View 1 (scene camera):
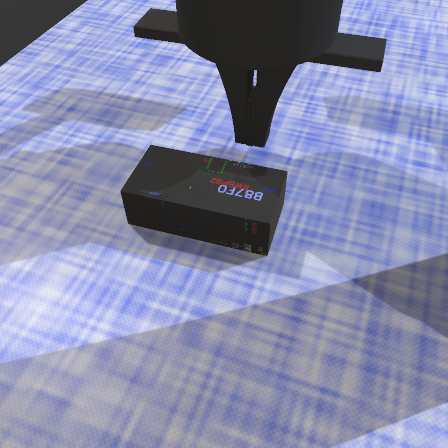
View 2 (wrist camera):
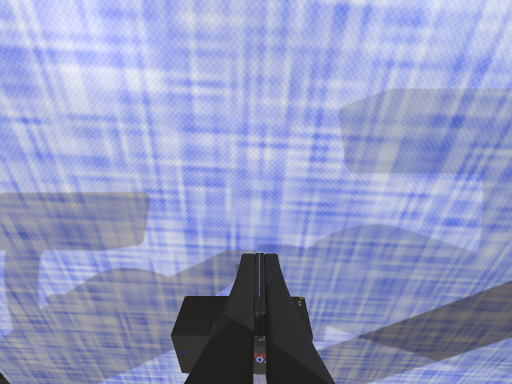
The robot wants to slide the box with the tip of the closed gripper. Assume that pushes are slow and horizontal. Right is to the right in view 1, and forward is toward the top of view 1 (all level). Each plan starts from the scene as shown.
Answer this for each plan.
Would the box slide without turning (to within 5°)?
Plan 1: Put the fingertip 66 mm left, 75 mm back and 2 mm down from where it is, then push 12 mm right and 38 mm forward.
No
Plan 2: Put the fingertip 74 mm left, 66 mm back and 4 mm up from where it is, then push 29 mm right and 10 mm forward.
No
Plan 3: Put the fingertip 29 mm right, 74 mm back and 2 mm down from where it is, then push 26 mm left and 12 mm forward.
Yes
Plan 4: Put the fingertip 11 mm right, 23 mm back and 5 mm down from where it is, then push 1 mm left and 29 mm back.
No
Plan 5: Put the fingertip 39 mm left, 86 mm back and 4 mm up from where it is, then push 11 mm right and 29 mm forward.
Yes
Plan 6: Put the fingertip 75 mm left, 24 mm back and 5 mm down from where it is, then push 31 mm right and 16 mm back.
Yes
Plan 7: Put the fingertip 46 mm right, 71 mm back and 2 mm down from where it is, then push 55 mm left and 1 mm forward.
No
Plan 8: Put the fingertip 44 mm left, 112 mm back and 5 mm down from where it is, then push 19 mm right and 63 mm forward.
Yes
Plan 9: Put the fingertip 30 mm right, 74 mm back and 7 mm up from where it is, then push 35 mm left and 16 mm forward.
Yes
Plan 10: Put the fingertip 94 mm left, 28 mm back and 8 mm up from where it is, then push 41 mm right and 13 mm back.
Yes
